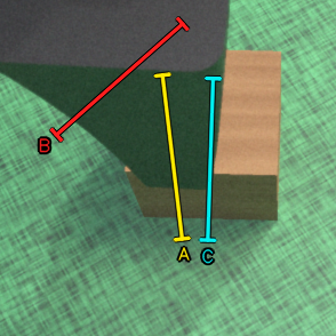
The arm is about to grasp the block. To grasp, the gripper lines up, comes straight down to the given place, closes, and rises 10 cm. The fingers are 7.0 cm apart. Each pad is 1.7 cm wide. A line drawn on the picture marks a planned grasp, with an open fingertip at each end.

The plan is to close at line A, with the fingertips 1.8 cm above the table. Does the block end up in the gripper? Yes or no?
Yes
